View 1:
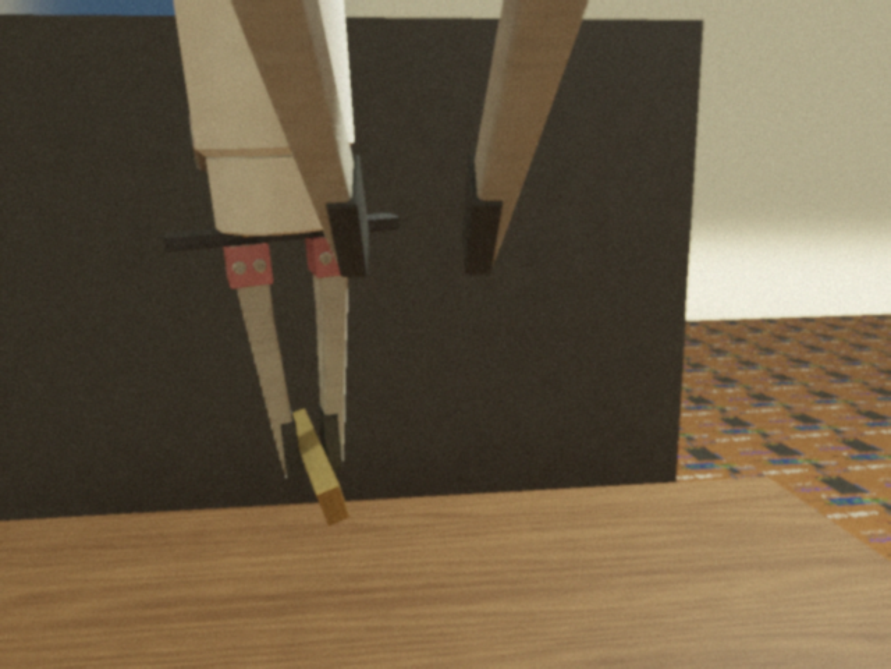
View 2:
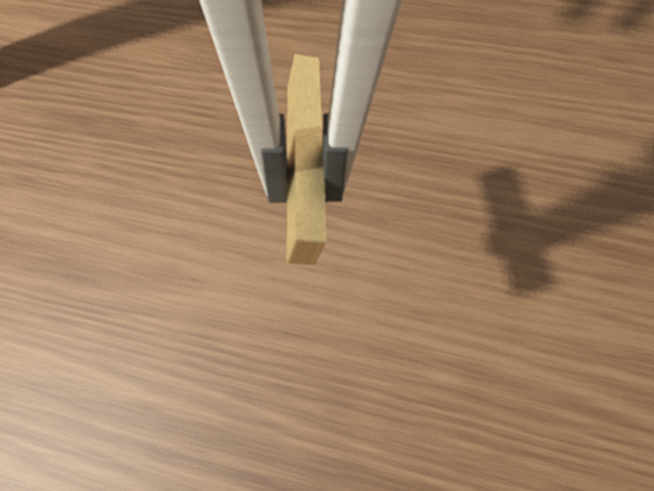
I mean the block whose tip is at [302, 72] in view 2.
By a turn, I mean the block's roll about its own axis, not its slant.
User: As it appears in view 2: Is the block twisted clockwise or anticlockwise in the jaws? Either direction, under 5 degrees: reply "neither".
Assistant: clockwise
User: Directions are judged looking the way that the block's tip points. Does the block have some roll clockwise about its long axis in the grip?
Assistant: yes
